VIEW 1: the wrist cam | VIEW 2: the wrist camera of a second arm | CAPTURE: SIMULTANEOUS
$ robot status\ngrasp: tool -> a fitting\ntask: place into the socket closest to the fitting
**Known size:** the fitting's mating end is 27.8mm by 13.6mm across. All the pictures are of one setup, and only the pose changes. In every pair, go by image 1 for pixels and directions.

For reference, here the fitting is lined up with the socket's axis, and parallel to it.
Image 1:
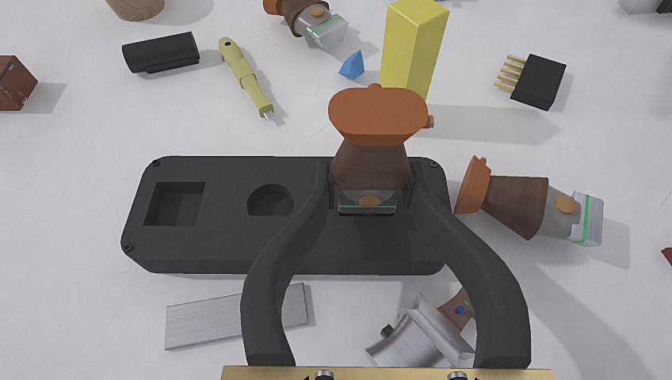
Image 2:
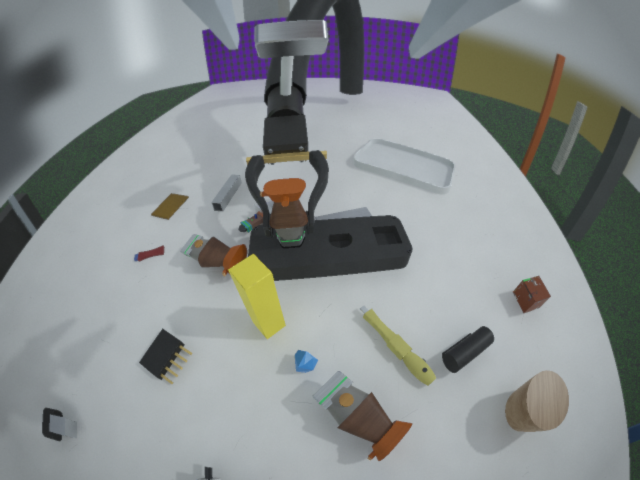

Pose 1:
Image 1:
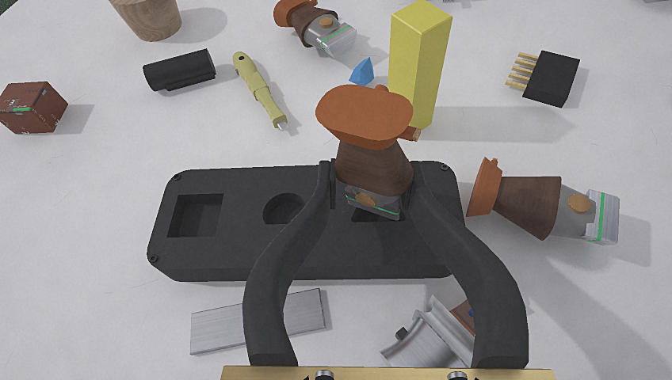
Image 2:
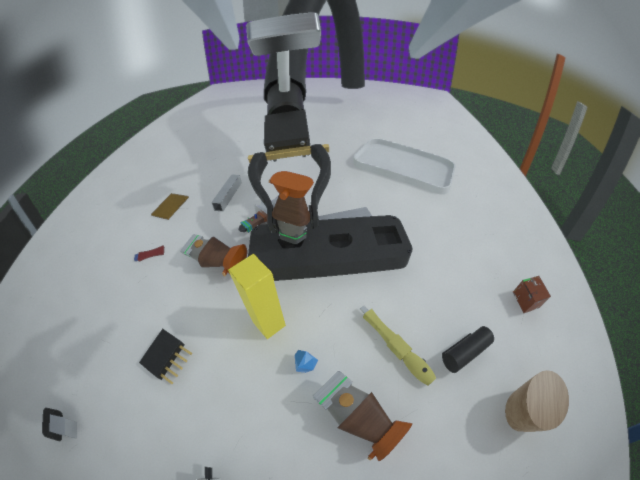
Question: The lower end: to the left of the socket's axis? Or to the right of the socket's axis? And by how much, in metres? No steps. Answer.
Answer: 0.0001 m left
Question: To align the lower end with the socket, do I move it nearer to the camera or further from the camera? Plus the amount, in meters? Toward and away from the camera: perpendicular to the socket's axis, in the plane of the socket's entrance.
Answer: 0.0001 m nearer
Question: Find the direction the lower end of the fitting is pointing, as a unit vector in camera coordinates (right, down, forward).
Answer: [0.18, 0.52, 0.83]

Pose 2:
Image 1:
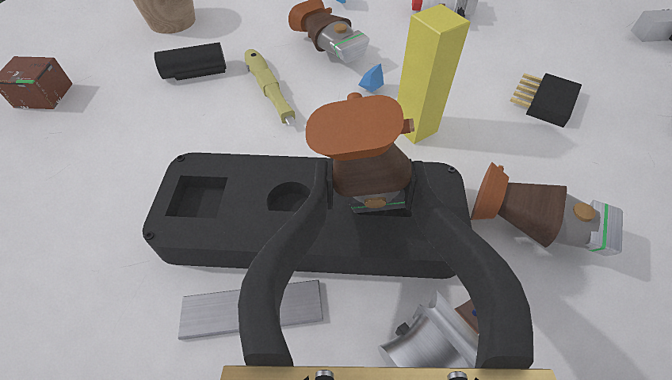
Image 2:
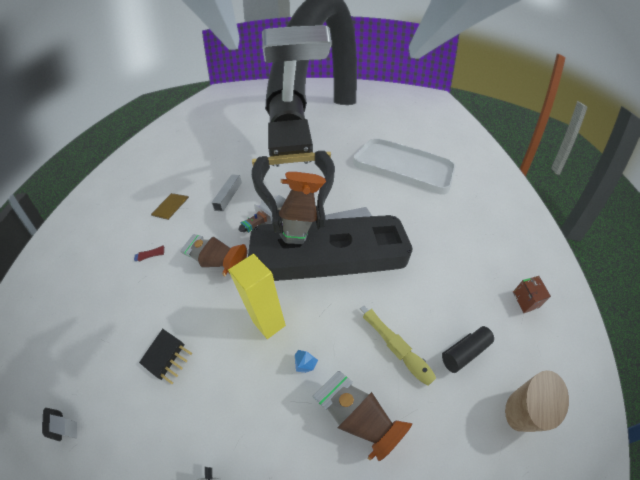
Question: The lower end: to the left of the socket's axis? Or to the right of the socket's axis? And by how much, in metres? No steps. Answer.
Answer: 0.0025 m left
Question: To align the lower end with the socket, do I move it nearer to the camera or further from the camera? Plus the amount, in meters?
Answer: 0.0000 m
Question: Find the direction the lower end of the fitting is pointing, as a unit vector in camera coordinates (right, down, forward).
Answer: [0.25, 0.42, 0.87]

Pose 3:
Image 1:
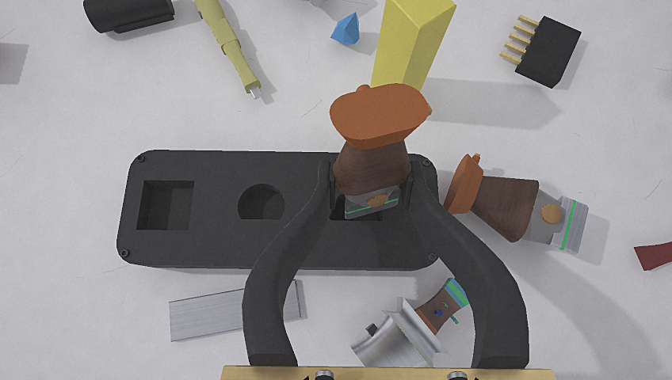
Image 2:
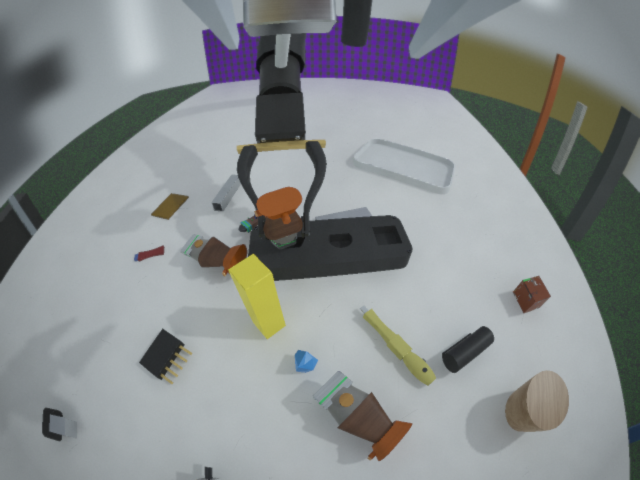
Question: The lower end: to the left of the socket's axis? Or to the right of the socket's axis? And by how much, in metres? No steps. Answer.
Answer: 0.0054 m right
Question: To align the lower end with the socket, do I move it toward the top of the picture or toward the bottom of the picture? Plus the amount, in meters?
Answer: 0.0017 m down
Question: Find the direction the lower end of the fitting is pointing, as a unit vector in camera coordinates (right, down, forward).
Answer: [0.01, 0.53, 0.85]
